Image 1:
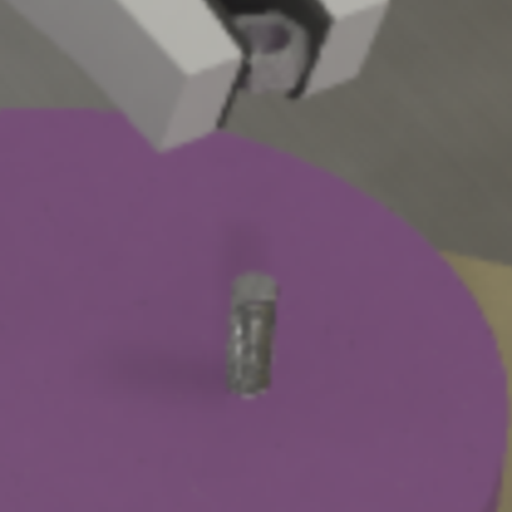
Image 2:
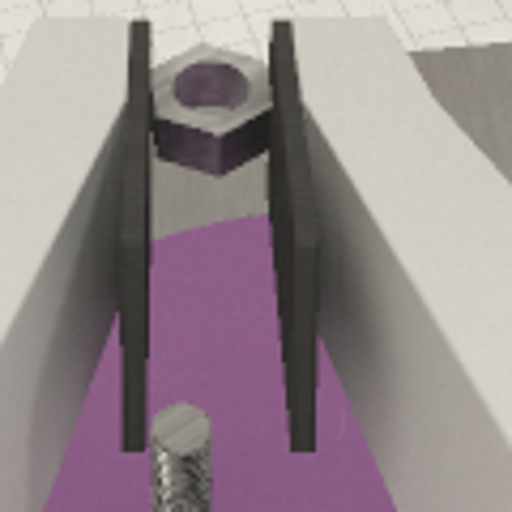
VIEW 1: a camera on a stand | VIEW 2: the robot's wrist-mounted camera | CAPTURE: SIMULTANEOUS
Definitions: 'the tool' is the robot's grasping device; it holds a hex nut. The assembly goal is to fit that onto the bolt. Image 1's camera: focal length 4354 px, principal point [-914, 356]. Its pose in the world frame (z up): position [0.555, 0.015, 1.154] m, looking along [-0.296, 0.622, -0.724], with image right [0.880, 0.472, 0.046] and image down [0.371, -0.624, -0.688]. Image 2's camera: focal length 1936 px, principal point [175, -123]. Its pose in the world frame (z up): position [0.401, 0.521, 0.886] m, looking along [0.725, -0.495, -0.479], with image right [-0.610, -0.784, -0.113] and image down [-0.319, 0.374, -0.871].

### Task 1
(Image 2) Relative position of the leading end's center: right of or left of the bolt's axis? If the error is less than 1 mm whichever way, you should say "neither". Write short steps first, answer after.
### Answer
Leading end at [210, 132], bolt at [181, 426]
Gap along the axis ≈ 37.8 mm
Pushed straight on, it lands at [205, 417]
Its miss has a component of 24.3 px right
Scale that way ≈ 10.53 px/mm
Offset = 24.3 / 10.53 = 2.3 mm
So: right

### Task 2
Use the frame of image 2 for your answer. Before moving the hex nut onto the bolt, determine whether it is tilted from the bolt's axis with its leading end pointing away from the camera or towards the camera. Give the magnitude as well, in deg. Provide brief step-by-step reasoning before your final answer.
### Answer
If it were straight, the hex nut would be seen about 45° from end-on
It's seen about 45° from end-on
Its rear end leans 45 - 45 = 0°
So: 0°

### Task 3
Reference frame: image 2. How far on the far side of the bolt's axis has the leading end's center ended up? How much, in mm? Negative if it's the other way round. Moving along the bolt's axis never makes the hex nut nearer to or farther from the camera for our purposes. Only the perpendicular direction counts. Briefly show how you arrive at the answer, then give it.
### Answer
Image 2: leading end at [210, 132], bolt at [181, 426]
Image 1: leading end at [262, 69], bolt at [255, 286]
Let g be the gap along the axis, d the offset away from image 2's camera, and s the offset to the right in image 2
s ≈ 2.3 mm
In image 2 it looks 23.7 mm out along the axis: 0.6 g + 0.8 d - 0.01 s = 23.7
In image 1 it looks 27.1 mm out along the axis: 0.76 g - 0.53 d - 0.39 s = 27.1
Solving: g = 37.8 mm, d = 1.3 mm
So: 1.3

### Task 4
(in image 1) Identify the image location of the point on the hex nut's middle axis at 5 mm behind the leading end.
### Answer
[265, 38]

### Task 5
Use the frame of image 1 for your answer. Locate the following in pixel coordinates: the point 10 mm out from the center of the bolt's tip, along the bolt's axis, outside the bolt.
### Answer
[259, 228]

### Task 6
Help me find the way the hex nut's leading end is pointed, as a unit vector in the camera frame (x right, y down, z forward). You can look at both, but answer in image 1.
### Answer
[0.12, 0.74, 0.66]

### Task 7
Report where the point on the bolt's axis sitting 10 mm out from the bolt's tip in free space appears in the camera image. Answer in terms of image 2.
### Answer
[181, 358]

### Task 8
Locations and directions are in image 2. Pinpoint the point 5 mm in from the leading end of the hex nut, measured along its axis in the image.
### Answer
[211, 88]

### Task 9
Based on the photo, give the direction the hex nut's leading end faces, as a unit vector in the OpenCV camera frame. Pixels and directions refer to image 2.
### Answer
[0.00, 0.80, 0.60]

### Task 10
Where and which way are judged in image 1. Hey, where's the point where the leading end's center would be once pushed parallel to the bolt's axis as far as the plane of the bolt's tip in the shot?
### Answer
[244, 296]

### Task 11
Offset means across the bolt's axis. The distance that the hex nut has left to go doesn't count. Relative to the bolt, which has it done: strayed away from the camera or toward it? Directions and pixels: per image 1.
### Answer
toward

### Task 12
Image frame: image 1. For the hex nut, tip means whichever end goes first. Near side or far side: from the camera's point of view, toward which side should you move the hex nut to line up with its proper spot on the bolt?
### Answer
Far side
